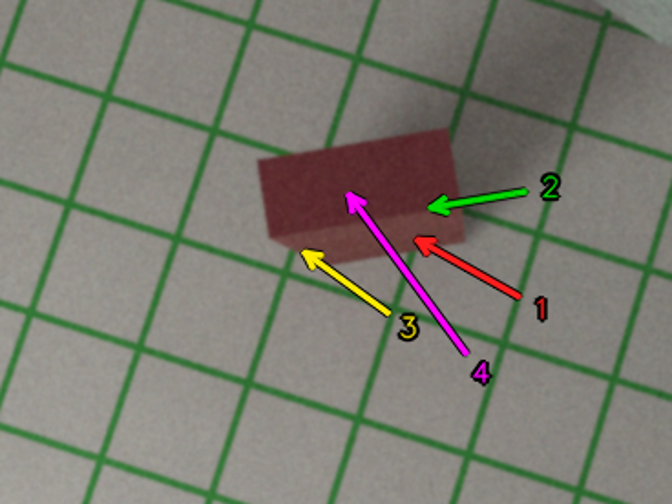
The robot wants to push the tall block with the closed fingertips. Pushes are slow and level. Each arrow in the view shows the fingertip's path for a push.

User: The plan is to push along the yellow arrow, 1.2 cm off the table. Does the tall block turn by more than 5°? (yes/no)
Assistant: yes

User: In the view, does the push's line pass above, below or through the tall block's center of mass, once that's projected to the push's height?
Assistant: Below it

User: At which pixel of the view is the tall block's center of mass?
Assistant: (377, 207)

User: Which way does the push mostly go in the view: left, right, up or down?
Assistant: left
